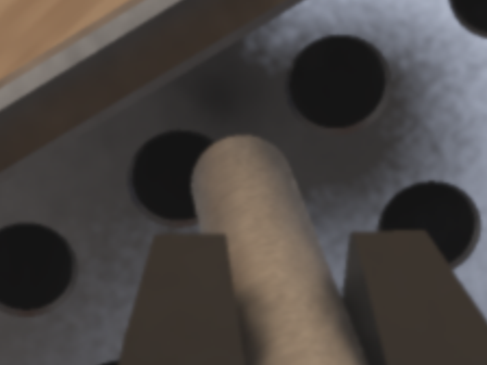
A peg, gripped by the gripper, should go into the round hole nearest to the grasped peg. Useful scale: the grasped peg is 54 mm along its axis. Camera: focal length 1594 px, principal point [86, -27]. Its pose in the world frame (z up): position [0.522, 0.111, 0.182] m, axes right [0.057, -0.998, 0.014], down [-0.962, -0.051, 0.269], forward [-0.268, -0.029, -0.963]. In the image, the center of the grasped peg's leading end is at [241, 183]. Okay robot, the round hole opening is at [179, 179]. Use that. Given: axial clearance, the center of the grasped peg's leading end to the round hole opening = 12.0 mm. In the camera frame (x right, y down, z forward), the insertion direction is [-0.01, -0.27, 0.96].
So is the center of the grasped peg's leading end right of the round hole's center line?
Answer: Yes
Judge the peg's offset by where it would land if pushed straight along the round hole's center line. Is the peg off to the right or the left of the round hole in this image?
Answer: The right
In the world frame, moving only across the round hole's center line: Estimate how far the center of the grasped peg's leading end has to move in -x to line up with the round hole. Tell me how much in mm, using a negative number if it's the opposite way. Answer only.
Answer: 4.9
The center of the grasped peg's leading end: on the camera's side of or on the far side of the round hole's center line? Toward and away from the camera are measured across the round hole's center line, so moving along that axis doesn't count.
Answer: Camera's side
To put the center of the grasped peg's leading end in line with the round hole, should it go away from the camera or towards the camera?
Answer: Away
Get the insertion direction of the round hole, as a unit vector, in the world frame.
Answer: [0.00, 0.00, -1.00]
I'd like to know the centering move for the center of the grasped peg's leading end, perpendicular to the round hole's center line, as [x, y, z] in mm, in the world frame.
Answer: [-4.9, 5.5, 0.0]
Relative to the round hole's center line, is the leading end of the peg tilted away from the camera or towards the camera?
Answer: Away
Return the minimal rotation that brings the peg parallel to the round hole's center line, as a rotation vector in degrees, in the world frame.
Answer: [0, -2, 0]
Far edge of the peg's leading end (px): [251, 228]
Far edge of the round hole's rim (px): [189, 221]
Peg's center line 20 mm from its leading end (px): [264, 257]
